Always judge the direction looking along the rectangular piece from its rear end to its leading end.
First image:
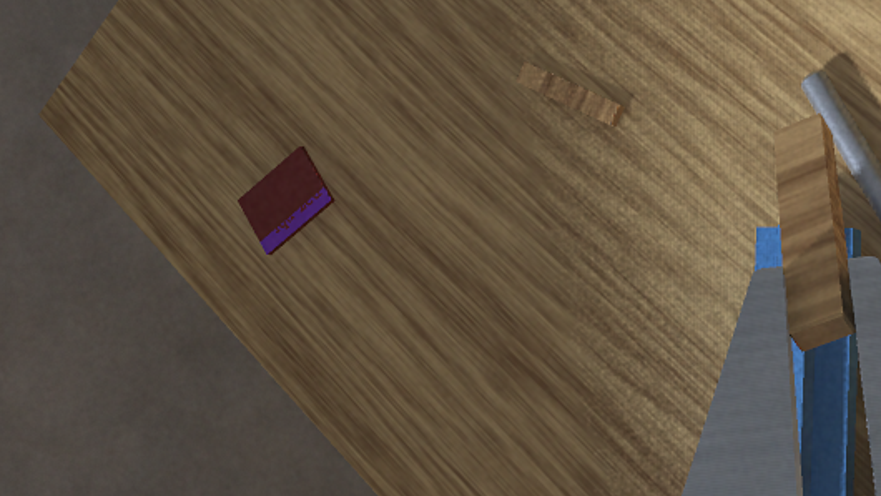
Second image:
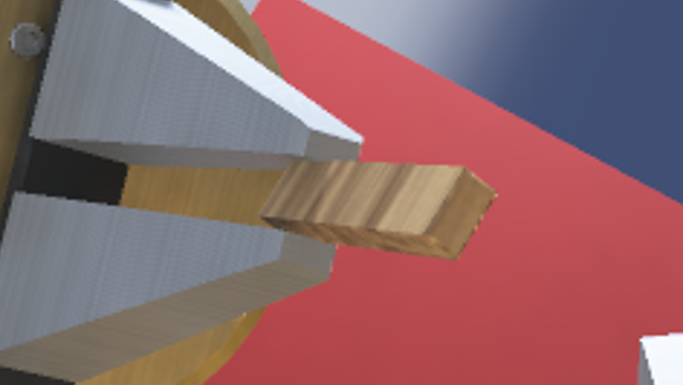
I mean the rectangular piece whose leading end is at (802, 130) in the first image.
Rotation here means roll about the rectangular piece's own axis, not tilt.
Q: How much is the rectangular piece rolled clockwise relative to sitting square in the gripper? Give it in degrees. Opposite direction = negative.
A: -19.6

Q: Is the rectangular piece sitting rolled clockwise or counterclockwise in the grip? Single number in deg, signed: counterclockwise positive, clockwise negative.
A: 19.6

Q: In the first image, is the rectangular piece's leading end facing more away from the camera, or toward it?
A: away
